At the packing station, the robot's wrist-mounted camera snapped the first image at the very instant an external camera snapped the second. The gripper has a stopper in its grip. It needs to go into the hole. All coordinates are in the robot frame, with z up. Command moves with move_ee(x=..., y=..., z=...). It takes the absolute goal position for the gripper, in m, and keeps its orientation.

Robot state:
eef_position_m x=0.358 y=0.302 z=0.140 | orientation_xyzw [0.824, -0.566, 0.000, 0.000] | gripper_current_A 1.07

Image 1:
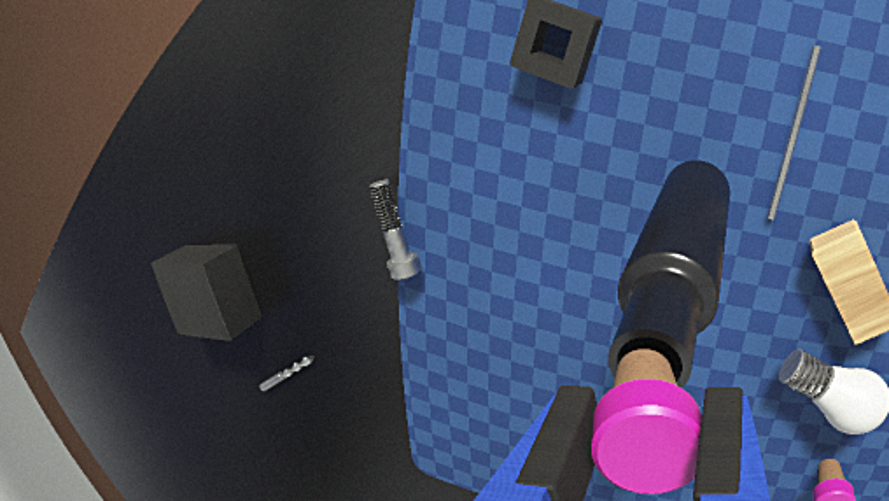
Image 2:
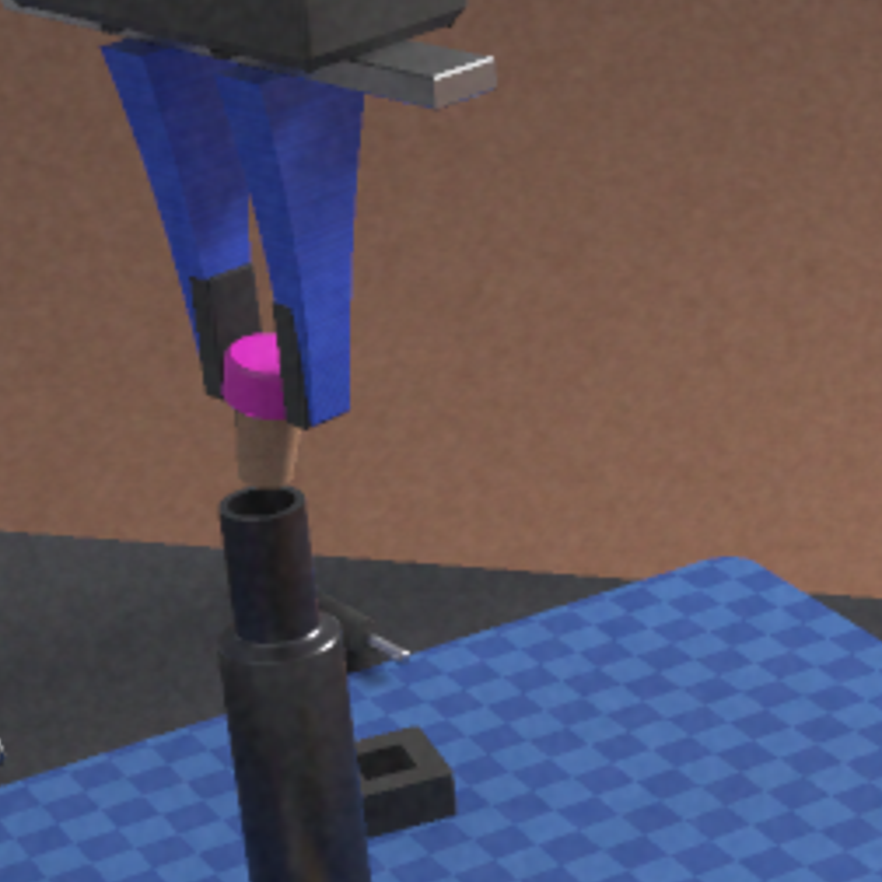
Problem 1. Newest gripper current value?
1.07 A
